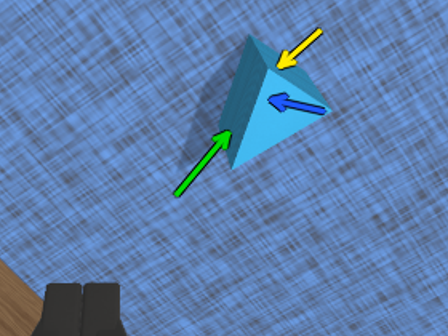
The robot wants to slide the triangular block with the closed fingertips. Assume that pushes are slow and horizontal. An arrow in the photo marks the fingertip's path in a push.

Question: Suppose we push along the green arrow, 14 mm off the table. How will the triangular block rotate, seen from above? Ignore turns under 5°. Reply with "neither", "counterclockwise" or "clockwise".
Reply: neither
